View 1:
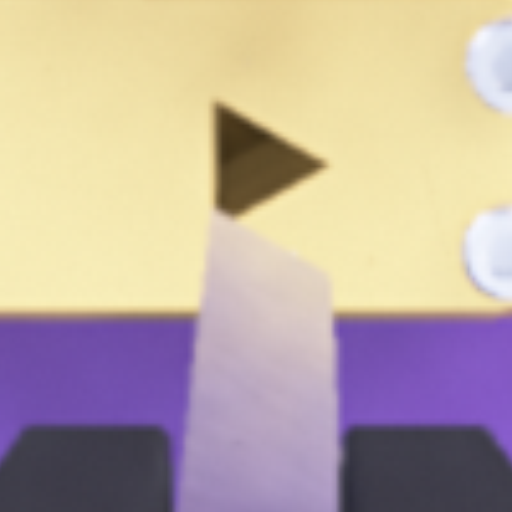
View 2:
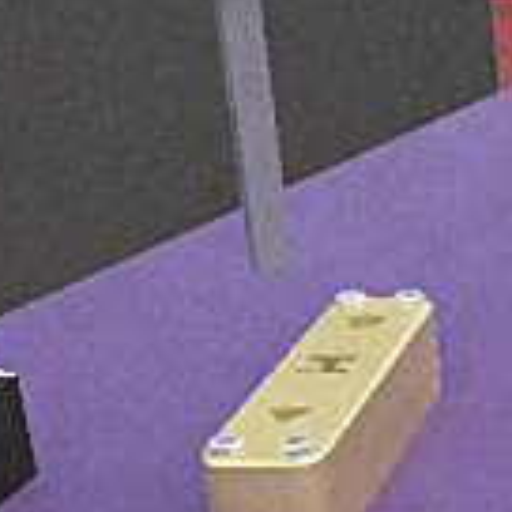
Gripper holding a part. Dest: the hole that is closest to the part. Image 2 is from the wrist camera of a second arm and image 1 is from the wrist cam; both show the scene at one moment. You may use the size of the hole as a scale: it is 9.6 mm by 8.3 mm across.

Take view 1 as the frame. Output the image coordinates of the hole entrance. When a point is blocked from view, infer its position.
x=252, y=165

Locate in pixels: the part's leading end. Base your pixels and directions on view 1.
x=250, y=274

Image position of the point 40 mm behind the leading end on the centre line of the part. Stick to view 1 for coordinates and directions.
x=239, y=493

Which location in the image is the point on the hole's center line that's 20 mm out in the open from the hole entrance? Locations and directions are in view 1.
x=250, y=237

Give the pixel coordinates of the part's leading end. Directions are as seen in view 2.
x=267, y=269

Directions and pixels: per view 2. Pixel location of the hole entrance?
x=288, y=413

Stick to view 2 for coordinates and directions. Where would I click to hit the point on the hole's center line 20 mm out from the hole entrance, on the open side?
x=274, y=313

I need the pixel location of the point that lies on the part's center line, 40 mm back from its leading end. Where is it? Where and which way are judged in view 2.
x=237, y=47

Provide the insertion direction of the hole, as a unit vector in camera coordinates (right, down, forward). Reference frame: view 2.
[0.08, 0.89, 0.44]

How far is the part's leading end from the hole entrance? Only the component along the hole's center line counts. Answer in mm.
28.4 mm

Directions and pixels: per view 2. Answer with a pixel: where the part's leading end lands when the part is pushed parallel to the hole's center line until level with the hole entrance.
x=287, y=413

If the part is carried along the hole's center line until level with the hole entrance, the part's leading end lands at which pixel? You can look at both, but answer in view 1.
x=253, y=167
